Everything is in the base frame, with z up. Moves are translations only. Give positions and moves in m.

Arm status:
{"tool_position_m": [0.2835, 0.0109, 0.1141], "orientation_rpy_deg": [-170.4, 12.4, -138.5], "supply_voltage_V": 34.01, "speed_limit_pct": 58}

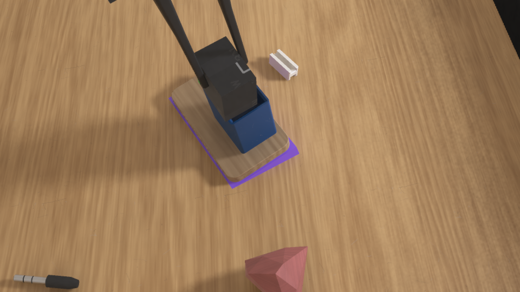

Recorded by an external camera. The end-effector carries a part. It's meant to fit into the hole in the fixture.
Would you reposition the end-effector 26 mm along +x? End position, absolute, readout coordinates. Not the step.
[0.3095, 0.0109, 0.1141]
